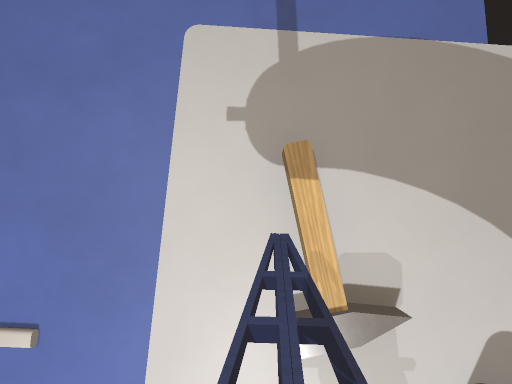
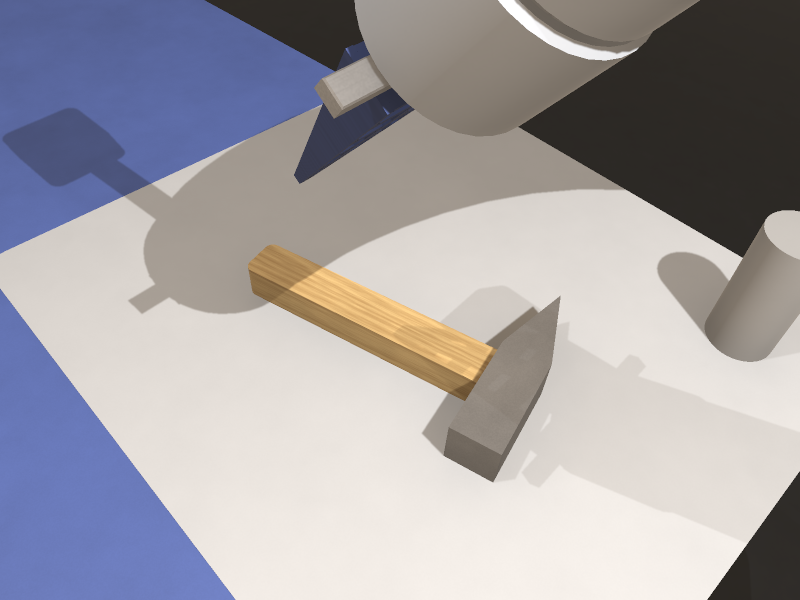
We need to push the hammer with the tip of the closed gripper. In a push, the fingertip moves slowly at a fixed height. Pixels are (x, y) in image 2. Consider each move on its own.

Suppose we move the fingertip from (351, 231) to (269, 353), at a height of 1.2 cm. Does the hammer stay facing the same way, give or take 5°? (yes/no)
no

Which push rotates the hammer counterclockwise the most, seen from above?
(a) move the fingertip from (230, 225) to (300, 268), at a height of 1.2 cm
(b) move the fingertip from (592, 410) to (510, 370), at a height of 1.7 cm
(b)

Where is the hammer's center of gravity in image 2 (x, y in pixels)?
(495, 384)

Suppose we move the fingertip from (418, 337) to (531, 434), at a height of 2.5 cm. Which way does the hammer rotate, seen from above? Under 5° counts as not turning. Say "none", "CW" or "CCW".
CCW

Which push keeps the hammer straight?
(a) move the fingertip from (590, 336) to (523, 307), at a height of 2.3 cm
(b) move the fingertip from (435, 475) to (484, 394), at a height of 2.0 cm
(b)

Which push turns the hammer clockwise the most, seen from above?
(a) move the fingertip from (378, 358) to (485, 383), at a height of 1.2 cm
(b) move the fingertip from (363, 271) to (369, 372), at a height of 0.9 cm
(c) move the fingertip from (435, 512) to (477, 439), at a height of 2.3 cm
(a)
